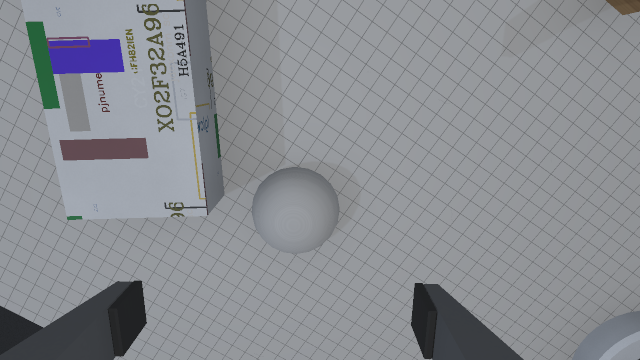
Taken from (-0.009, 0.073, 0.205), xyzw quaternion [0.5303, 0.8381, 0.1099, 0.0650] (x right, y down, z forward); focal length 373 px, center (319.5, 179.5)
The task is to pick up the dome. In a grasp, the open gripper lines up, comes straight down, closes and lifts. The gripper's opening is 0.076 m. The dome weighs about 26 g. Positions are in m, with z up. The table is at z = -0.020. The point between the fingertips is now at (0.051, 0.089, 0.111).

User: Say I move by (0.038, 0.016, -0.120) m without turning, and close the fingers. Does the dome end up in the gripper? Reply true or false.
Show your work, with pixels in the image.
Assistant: Open fingertips: (235, 250) and (357, 251)
Their height above the table: 0.011 m
Way in: clear.
The fingers overlap it by 0.011 m from their tips.
They meet a corner or a slope.
That's too steep for friction to hold.
Answer: false
